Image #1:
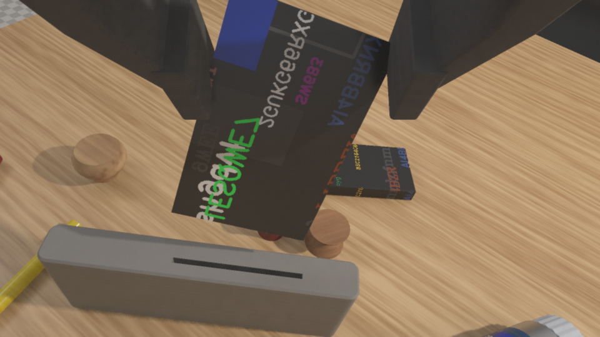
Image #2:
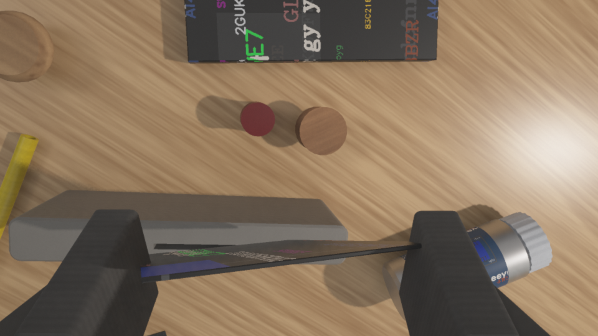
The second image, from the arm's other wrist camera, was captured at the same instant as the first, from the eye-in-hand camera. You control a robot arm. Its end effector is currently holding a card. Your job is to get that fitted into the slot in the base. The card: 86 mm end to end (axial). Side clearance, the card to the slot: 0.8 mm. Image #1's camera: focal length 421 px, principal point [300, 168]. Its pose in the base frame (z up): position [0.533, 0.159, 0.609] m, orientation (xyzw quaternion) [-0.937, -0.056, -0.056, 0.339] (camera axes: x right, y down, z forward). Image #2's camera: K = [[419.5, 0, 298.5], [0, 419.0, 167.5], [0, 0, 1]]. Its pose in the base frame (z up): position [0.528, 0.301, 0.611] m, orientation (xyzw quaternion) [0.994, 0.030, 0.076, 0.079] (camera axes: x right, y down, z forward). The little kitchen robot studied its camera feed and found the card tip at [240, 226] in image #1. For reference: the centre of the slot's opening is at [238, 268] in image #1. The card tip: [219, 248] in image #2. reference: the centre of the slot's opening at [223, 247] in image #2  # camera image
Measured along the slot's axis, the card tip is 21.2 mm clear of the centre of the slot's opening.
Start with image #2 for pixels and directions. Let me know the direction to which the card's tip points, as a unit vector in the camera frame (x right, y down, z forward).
[-0.35, 0.15, 0.92]
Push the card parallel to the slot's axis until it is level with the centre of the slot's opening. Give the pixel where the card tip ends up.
[221, 230]
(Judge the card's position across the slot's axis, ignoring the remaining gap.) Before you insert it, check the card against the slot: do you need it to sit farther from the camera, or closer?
Farther
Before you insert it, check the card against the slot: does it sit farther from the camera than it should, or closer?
Closer
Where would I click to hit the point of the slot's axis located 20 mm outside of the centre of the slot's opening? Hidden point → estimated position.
[221, 266]
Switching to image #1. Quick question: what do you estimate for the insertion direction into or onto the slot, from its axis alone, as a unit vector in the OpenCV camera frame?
[-0.14, 0.63, 0.76]
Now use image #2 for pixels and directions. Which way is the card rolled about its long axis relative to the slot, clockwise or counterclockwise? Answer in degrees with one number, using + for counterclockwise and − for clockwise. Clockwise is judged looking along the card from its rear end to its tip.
5
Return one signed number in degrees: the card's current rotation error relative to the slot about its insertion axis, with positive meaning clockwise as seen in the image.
-5
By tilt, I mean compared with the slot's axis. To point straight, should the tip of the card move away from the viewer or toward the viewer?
toward
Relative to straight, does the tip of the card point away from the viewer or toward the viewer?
away
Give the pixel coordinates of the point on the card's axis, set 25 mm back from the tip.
[234, 250]
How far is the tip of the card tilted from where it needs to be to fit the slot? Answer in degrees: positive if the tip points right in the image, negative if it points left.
-11°
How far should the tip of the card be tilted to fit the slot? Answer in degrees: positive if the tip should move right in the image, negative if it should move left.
+11°
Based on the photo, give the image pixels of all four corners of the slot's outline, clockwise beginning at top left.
[153, 243], [290, 245], [289, 251], [153, 249]
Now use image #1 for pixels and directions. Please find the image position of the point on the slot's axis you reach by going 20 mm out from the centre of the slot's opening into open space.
[239, 245]
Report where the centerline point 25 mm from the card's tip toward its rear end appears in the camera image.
[259, 177]
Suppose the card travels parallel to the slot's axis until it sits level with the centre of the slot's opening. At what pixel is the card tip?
[238, 252]
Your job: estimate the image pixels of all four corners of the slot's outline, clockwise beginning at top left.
[173, 257], [302, 273], [302, 279], [171, 262]
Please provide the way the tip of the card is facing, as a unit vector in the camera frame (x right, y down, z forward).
[-0.35, 0.80, 0.49]
